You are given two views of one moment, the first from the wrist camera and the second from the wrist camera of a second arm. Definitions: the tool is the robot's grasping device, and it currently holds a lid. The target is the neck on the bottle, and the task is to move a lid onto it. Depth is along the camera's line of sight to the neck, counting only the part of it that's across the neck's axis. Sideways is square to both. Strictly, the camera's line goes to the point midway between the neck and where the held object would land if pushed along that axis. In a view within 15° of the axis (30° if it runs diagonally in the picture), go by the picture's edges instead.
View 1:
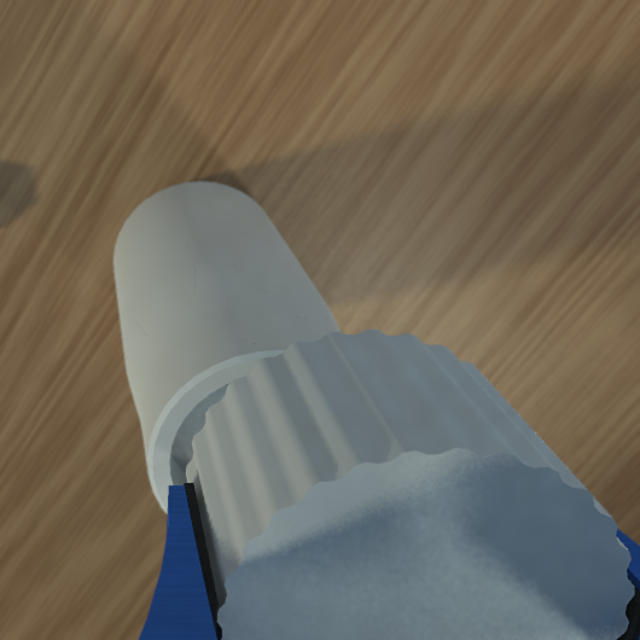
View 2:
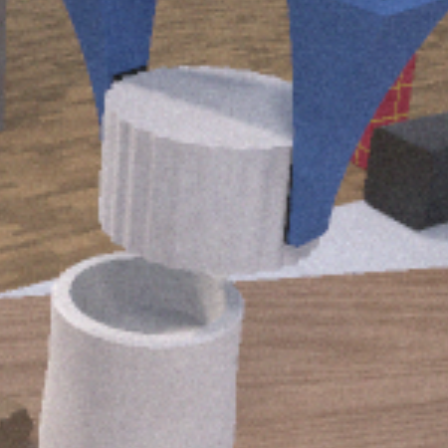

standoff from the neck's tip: 18.3 mm
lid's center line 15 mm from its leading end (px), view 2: [215, 162]
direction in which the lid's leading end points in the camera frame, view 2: [-0.03, 0.87, 0.49]
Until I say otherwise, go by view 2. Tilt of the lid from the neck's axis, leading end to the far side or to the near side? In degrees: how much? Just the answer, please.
0°
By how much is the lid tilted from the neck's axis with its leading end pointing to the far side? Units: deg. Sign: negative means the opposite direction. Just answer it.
0
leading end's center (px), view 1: [347, 473]
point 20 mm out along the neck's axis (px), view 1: [298, 537]
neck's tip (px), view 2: [148, 293]
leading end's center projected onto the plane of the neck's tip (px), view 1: [315, 409]
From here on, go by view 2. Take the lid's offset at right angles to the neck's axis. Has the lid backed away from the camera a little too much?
Yes
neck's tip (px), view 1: [270, 460]
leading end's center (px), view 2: [209, 222]
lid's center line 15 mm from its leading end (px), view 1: [381, 540]
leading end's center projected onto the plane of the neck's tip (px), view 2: [203, 291]
